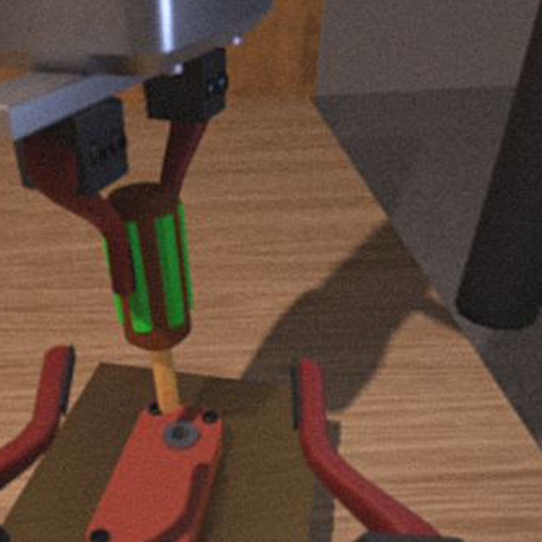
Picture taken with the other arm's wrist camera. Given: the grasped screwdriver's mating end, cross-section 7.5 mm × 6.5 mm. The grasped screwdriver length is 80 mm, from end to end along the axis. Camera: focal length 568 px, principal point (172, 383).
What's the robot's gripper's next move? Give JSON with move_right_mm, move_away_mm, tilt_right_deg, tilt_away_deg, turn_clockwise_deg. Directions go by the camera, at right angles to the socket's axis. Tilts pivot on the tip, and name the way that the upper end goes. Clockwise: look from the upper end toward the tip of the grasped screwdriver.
{"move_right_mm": 3.3, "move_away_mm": -2.5, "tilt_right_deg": 3, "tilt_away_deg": -4, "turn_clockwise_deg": -12}
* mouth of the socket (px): (180, 432)
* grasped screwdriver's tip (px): (169, 408)
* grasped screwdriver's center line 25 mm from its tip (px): (161, 351)
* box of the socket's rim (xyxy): [170, 425, 190, 440]
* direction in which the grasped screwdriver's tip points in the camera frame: [0.11, 0.80, 0.58]
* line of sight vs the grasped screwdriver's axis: 52°
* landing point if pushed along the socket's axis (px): (171, 428)
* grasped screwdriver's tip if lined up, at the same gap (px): (178, 412)
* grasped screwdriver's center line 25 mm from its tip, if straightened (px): (165, 354)
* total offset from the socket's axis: 4.1 mm
